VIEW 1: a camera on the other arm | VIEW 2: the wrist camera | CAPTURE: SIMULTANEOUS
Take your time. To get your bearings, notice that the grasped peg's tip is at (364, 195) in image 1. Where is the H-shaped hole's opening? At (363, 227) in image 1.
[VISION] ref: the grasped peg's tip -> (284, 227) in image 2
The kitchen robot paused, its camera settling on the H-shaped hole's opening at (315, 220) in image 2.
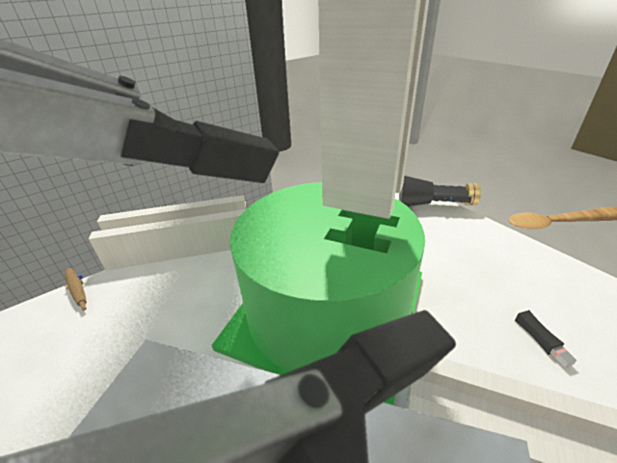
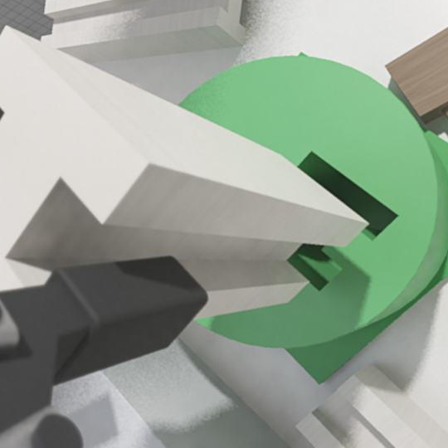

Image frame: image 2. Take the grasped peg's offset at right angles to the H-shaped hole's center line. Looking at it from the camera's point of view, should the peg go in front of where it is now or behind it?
front
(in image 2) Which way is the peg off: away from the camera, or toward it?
away
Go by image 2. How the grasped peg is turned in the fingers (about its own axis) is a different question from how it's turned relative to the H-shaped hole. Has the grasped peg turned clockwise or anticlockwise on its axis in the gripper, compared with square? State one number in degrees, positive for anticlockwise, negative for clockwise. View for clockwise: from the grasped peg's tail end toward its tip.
0
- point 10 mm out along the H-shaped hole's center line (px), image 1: (363, 215)
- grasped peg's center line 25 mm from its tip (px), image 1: (366, 155)
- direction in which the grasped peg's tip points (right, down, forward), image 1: [0.04, 0.80, 0.60]
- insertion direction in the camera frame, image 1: [0.04, 0.80, 0.60]
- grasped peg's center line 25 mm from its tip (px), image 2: (259, 223)
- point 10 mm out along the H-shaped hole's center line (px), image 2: (308, 218)
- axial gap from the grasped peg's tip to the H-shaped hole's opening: 28 mm
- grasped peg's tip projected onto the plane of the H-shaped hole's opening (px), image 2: (306, 231)
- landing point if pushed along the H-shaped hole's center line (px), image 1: (361, 232)
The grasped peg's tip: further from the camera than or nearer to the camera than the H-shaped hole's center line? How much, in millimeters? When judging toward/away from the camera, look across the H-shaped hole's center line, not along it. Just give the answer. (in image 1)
5 mm nearer
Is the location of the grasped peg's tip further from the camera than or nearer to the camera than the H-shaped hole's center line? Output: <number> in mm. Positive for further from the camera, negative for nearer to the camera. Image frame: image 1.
-5
